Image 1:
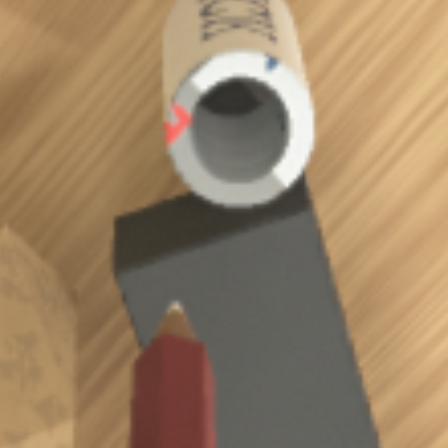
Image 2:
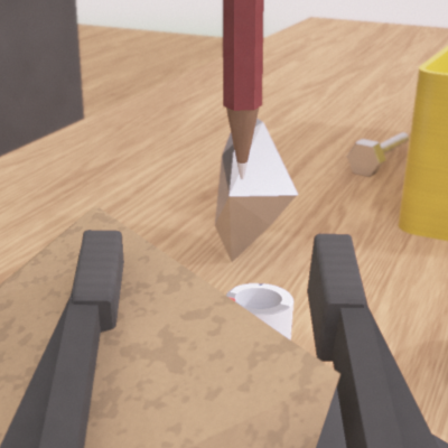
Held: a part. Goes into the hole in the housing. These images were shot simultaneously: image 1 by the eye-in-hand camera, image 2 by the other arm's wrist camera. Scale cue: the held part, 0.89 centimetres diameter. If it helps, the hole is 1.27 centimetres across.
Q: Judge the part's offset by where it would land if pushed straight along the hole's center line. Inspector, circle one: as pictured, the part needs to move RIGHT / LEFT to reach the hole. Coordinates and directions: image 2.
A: Right
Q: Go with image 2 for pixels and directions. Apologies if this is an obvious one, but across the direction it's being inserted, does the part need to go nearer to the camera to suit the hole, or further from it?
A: further
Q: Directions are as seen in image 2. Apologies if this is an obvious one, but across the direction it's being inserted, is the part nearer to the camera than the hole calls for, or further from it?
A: nearer
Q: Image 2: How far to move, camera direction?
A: 10.0 mm away from the camera.
